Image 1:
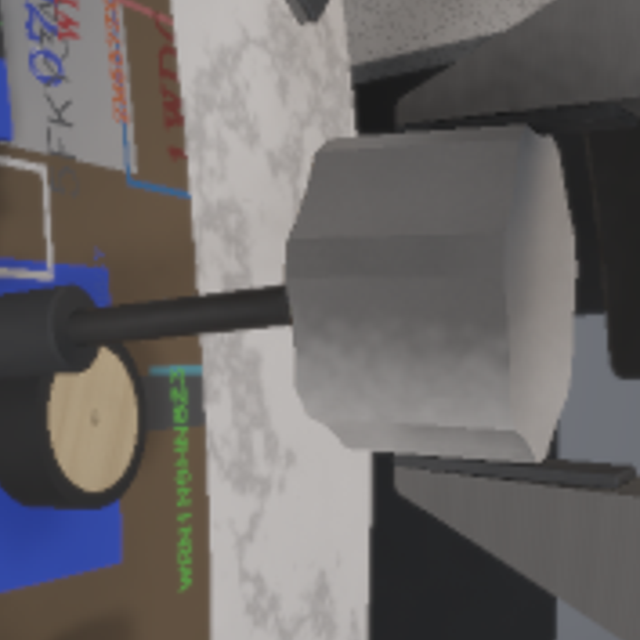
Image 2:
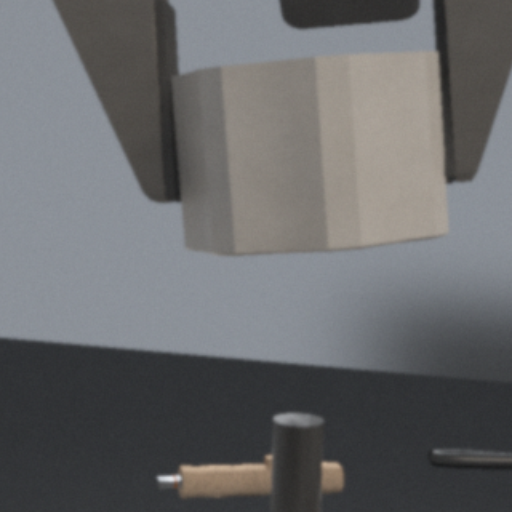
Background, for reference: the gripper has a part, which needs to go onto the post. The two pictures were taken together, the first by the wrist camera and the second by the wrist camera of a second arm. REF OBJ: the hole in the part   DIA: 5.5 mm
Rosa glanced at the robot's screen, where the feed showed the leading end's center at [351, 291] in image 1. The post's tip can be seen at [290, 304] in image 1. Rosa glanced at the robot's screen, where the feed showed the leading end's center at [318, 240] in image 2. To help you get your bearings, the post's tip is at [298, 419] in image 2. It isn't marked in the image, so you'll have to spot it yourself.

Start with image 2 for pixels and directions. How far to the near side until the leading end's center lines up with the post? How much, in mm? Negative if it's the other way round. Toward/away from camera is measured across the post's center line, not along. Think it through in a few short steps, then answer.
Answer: Image 2: leading end at [318, 240], post at [298, 419]
Image 1: leading end at [351, 291], post at [290, 304]
Let g be the gap along the axis, d the offset away from image 2's camera, and s the offset to the right in image 2
s ≈ 1.4 mm
In image 2 it looks 20.9 mm out along the axis: 0.97 g + 0.24 d = 20.9
In image 1 it looks 6.3 mm out along the axis: 0.9 g - 0.44 d - 0.02 s = 6.3
Solving: g = 16.7 mm, d = 19.7 mm
Final answer: 19.7
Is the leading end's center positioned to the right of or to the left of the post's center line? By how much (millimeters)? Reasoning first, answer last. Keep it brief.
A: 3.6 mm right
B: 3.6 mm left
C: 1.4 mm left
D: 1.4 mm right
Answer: Leading end at [318, 240], post at [298, 419]
Gap along the axis ≈ 16.6 mm
Pushed straight on, it lands at [312, 379]
Its miss has a component of 12.5 px right
Scale that way ≈ 9.08 px/mm
Offset = 12.5 / 9.08 = 1.4 mm
Final answer: D
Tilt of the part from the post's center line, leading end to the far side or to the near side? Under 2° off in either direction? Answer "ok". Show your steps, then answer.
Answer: If it were straight, the part would be seen about 84° from end-on
It's seen about 85° from end-on
Its rear end leans 85 - 84 = 1° to the far side, so its leading end points to the near side
Final answer: ok
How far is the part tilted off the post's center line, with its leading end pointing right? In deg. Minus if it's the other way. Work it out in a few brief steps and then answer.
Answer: Leading end at [318, 240]
20 mm back along its center line: [306, 66]
If it were straight, that would be at [325, 66]
The difference has a component of 19.0 px left
At about 8.74 px/mm, that's 19.0 / 8.74 = 2.2 mm
Its rear end leans asin(2.2 / 20) = 6° that way, so its leading end points right
Final answer: 6
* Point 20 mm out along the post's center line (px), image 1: [442, 286]
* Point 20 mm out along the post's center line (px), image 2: [306, 225]
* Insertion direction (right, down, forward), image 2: [-0.03, 0.99, 0.13]
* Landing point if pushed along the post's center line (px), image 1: [210, 308]
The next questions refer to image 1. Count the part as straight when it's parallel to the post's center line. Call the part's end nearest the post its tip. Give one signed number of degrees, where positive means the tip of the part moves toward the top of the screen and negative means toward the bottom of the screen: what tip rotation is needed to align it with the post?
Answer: -6
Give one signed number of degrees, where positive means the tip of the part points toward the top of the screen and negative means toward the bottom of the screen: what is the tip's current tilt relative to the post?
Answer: 6
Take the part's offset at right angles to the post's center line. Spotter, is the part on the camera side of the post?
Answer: Yes
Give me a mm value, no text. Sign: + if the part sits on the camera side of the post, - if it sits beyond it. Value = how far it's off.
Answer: 19.8
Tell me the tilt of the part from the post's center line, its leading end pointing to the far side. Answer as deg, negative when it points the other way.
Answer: 1
